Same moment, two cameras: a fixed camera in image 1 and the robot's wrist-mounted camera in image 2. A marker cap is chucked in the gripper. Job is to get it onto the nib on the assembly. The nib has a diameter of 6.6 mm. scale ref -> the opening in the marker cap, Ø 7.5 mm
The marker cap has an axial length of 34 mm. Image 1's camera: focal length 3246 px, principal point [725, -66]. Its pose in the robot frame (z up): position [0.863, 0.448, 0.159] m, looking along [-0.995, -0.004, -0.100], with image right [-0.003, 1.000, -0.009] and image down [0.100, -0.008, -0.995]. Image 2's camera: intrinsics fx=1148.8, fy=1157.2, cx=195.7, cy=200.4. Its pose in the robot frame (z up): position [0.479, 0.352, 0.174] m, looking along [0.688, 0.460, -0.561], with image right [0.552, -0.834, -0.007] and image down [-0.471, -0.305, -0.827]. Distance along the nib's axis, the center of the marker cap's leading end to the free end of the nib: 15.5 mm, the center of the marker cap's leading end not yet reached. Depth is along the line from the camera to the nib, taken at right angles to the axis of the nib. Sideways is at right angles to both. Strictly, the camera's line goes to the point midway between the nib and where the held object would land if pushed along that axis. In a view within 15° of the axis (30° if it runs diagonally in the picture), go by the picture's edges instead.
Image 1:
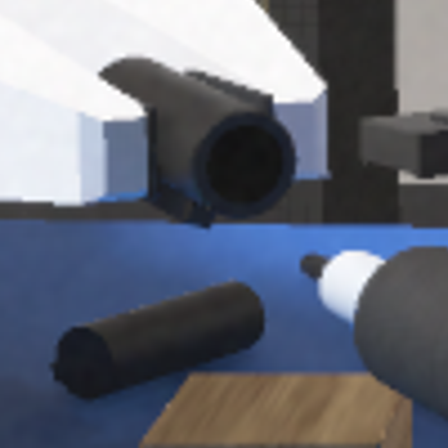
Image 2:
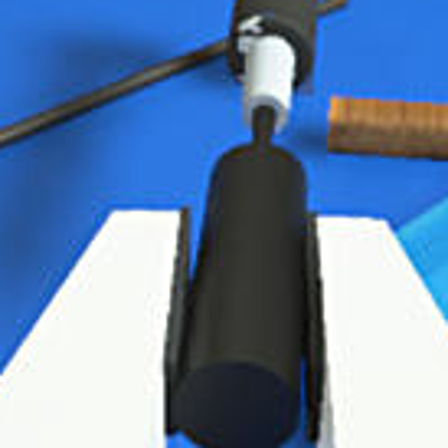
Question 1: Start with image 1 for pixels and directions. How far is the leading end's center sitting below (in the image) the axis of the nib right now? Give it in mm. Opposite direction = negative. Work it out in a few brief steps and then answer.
Leading end at [245, 164], nib at [310, 263]
Gap along the axis ≈ 15.5 mm
Pushed straight on, it lands at [304, 190]
Its miss has a component of 63.7 px toward the top of the picture
Scale that way ≈ 11.41 px/mm
Offset = 63.7 / 11.41 = 5.6 mm
Answer: -5.6

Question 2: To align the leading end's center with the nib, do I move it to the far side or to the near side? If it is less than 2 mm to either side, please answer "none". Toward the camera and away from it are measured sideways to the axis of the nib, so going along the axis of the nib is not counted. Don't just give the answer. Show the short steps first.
Image 1: leading end at [245, 164], nib at [310, 263]
Image 2: leading end at [258, 183], nib at [260, 158]
Let g be the gap along the axis, d the offset away from image 1's camera, and s the offset downward in image 1
s ≈ -5.6 mm
In image 1 it looks 9.5 mm out along the axis: 0.39 g - 0.92 d - 0.02 s = 9.5
In image 2 it looks 2.6 mm out along the axis: 0.53 g + 0.45 d + 0.72 s = 2.6
Solving: g = 15.6 mm, d = -3.6 mm
Answer: far side
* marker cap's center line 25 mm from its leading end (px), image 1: [161, 120]
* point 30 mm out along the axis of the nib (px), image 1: [200, 209]
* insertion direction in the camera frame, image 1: [0.47, 0.08, -0.88]
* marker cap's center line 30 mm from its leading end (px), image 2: [238, 375]
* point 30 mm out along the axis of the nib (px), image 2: [245, 322]
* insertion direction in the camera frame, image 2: [0.10, -0.56, 0.82]
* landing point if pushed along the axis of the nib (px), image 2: [265, 109]
